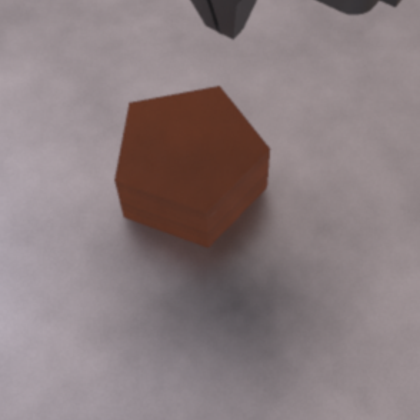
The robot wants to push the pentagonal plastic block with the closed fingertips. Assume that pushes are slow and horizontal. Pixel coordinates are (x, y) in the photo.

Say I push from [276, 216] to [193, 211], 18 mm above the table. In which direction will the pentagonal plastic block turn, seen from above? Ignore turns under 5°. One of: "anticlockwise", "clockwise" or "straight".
clockwise
